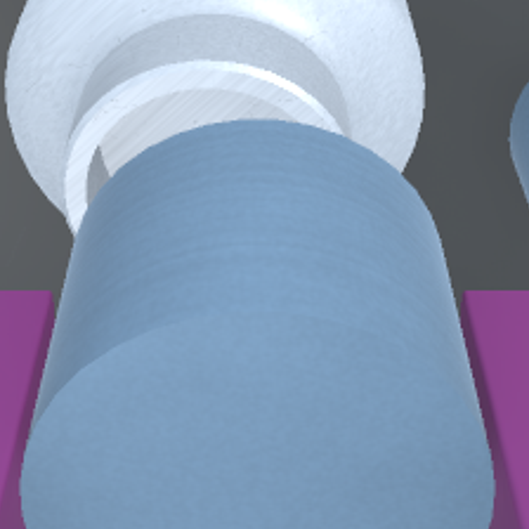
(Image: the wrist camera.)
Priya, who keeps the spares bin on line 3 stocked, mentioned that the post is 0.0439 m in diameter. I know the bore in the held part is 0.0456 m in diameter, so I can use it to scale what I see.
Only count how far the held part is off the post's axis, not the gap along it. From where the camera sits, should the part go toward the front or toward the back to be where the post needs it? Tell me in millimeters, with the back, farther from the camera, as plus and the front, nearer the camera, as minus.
+1.3 mm
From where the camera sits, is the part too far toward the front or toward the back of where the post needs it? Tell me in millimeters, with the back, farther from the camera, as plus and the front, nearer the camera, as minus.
-1.3 mm
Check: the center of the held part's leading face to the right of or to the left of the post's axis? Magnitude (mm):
right, 7.1 mm
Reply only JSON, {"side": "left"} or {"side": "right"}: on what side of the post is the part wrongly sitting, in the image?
{"side": "right"}
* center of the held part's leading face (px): (257, 276)
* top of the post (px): (208, 194)
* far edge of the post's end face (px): (205, 309)
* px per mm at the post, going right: 6.8
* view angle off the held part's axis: 42.8°
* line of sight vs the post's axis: 39.1°
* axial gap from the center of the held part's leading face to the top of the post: 17.2 mm
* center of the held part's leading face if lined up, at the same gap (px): (202, 283)
